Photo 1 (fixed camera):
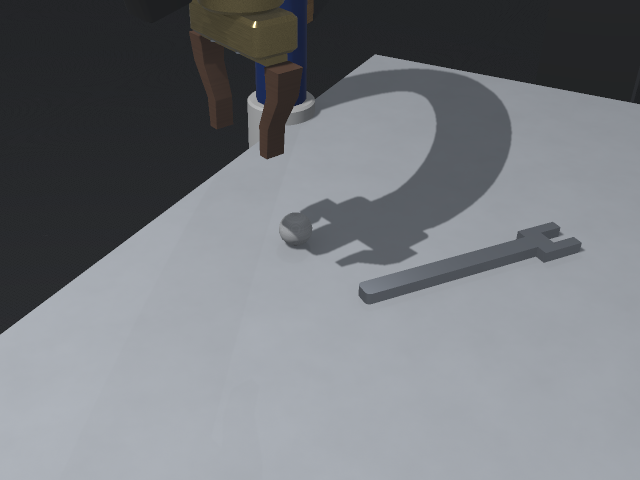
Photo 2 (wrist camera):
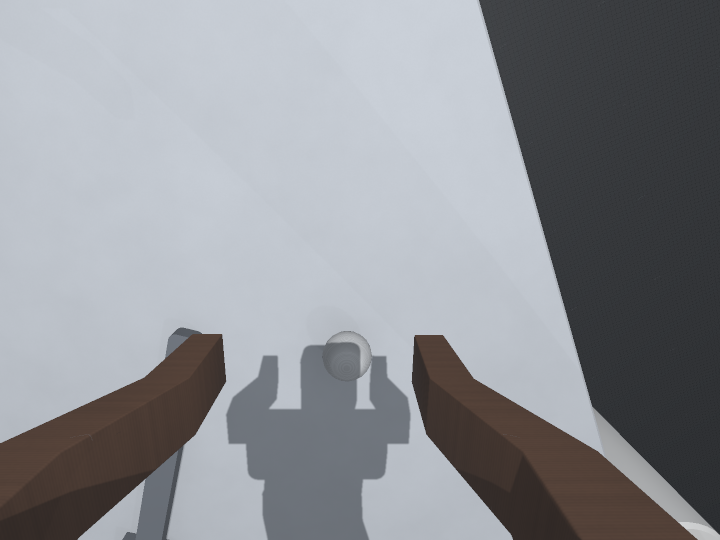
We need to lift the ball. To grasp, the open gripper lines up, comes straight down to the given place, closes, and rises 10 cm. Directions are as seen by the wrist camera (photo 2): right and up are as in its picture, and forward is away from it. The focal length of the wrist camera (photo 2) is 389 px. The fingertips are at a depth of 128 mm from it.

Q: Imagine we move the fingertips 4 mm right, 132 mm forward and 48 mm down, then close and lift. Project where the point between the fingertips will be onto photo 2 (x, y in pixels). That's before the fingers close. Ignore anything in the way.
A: (345, 385)

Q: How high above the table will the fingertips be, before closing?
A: 19 mm

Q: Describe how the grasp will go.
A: It slips out as the fingers close.

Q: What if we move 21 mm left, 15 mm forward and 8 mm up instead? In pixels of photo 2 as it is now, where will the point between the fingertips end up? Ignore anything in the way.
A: (265, 327)

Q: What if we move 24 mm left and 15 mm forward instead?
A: (258, 349)
